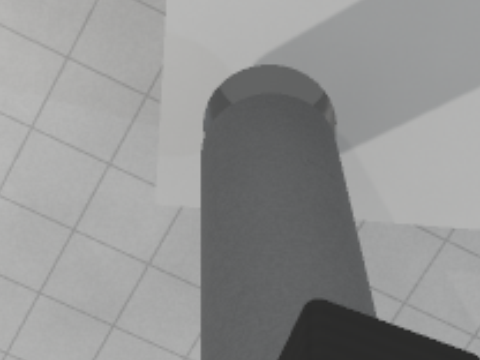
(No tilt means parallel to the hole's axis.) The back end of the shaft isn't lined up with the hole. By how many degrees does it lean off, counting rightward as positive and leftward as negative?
+5°
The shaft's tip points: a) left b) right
a
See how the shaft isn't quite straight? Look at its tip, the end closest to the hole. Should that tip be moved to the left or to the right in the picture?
Right
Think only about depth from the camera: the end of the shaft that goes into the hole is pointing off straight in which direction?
Toward the camera
